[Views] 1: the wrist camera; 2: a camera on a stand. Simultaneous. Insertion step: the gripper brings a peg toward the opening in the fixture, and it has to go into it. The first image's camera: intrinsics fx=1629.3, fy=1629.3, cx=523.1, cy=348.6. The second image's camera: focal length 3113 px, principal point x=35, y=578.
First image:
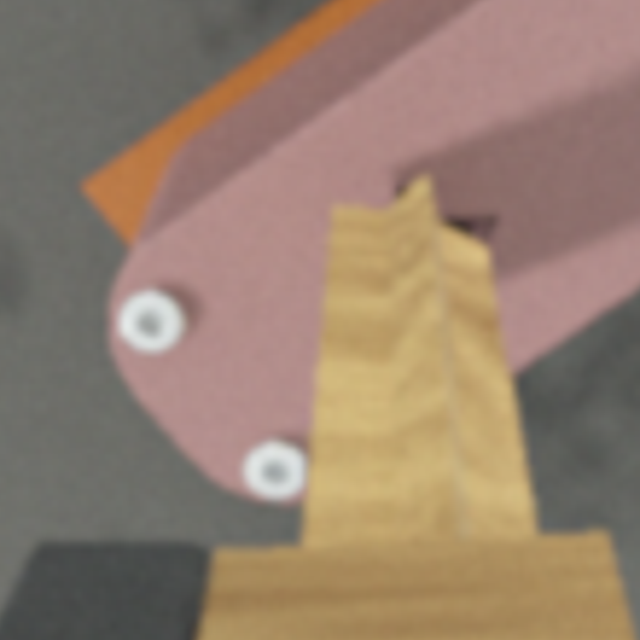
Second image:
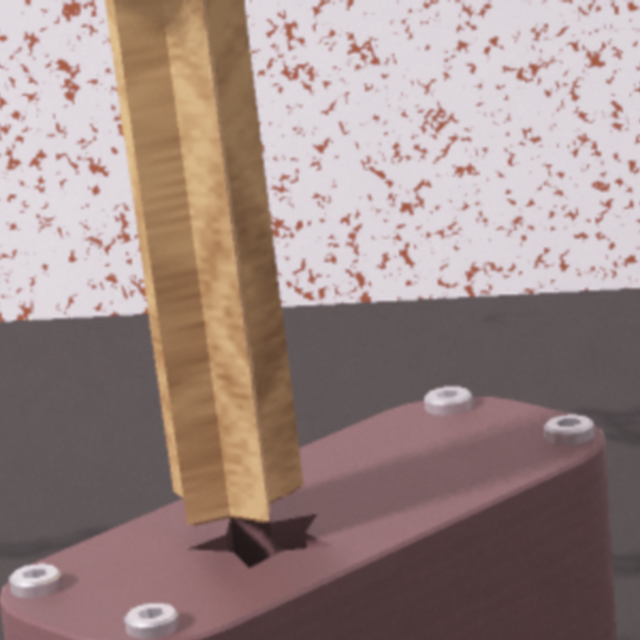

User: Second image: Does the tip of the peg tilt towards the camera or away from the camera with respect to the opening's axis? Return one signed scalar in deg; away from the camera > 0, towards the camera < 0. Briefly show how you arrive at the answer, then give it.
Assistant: If it were straight, the peg would be seen about 69° from end-on
It's seen about 65° from end-on
Its tail end leans 69 - 65 = 4° towards the camera, so its tip points away from the camera
So: 4
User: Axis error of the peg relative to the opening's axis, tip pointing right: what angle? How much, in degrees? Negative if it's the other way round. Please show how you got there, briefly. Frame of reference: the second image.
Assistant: Tip at x=236, y=503
30 mm back along its center line: x=198, y=215
If it were straight, that would be at x=204, y=208
The difference has a component of 7.3 px left
At about 10.68 px/mm, that's 7.3 / 10.68 = 0.7 mm
Its tail end leans asin(0.7 / 30) = 1° that way, so its tip points right
So: 1
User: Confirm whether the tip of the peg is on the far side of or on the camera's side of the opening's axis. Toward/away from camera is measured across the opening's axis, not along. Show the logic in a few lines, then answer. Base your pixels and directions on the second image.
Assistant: The second image: tip at x=236, y=503, opening at x=263, y=538
The first image: tip at x=403, y=247, opening at x=426, y=265
Let g be the gap along the axis, d the offset away from the second image's camera, and s the offset to the right in the second image
s ≈ -2.3 mm
In the second image it looks 3.6 mm out along the axis: 0.93 g + 0.37 d = 3.6
In the first image it looks -1.7 mm out along the axis: 0.29 g - 0.92 d + 0.27 s = -1.7
Solving: g = 3.0 mm, d = 2.1 mm
So: far side
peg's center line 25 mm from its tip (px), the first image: x=407, y=373
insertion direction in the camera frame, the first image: [-0.11, -0.33, 0.94]
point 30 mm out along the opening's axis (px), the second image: x=232, y=243
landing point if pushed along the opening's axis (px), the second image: x=239, y=532
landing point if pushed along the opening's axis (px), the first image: x=401, y=237
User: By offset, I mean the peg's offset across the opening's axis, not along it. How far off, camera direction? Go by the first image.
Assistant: 2.7 mm too close to the camera.
